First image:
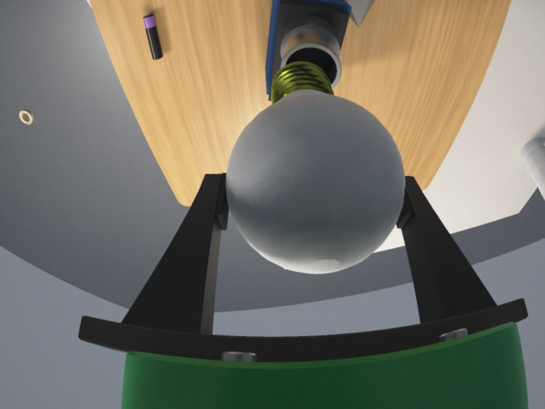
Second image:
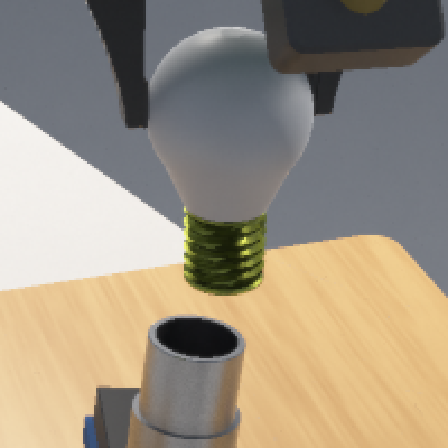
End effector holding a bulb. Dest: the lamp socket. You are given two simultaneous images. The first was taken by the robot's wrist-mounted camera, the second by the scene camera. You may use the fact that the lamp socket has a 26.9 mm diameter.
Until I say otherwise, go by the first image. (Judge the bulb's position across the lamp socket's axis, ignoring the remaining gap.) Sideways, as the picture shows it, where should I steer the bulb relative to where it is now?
Further right
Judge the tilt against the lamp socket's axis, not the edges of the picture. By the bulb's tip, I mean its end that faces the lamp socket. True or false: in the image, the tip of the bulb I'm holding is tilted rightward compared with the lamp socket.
False
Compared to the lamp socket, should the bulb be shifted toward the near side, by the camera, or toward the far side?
Toward the far side, 3.2 mm.
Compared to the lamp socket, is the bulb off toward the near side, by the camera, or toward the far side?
Toward the near side, 3.2 mm.
